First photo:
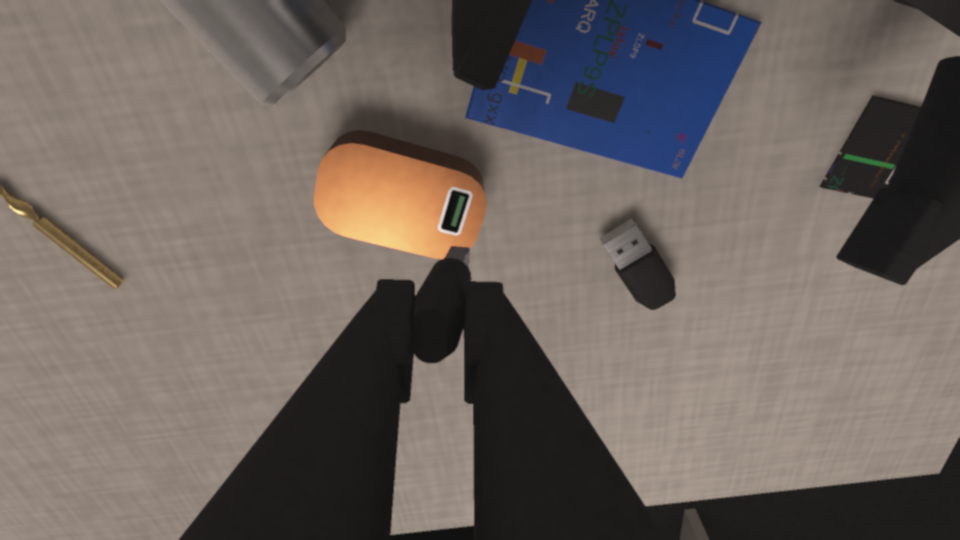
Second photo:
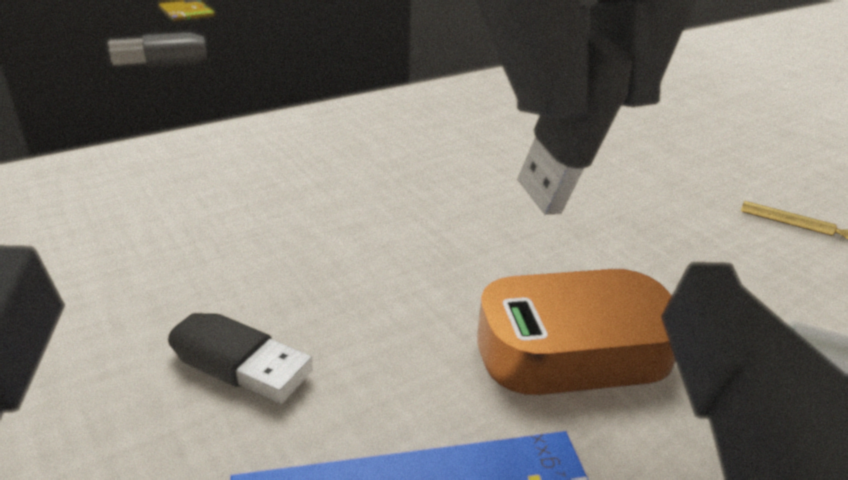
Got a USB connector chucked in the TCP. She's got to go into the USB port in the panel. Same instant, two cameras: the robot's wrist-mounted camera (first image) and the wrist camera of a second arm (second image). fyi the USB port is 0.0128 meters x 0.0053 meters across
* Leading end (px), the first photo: (459, 270)
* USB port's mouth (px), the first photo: (454, 211)
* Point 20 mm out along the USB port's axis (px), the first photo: (455, 244)
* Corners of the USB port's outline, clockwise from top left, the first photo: (452, 189), (470, 194), (457, 233), (440, 228)
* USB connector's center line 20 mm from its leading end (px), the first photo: (443, 305)
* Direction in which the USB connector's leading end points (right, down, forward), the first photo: [0.11, -0.34, 0.93]
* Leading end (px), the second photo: (538, 197)
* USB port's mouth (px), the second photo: (524, 318)
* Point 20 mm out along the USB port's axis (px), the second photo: (535, 246)
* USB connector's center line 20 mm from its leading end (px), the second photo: (577, 112)
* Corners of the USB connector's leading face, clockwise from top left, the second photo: (515, 179), (533, 179), (562, 215), (544, 216)
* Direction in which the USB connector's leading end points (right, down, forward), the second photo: [-0.26, 0.75, 0.61]
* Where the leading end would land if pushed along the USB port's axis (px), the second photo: (519, 317)
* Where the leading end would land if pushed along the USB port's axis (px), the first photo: (457, 213)

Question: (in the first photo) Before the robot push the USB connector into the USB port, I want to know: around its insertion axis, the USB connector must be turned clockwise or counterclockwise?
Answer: Clockwise

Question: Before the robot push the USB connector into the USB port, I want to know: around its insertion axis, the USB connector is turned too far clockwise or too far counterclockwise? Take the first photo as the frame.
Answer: Too far counterclockwise

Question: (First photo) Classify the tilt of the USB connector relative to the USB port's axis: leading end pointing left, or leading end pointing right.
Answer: Right

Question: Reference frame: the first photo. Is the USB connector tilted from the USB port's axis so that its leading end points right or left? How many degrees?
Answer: Right, 9 degrees

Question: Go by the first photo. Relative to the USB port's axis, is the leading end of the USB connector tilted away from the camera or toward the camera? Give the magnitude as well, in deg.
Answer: Away, 11 degrees

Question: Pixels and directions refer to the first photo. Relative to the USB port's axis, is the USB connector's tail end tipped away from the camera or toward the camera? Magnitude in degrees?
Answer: Toward, 11 degrees

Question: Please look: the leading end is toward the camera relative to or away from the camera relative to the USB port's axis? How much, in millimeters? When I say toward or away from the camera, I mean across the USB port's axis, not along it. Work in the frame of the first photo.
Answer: Away, 0.6 mm

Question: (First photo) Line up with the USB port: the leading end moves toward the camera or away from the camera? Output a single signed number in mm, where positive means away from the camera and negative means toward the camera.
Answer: -0.6

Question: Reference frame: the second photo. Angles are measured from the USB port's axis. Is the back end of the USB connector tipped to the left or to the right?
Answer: right

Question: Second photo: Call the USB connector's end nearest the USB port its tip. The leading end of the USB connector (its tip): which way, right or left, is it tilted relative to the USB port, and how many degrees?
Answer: Left, 14°

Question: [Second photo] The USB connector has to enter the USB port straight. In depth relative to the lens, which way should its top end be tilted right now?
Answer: Away from the lens
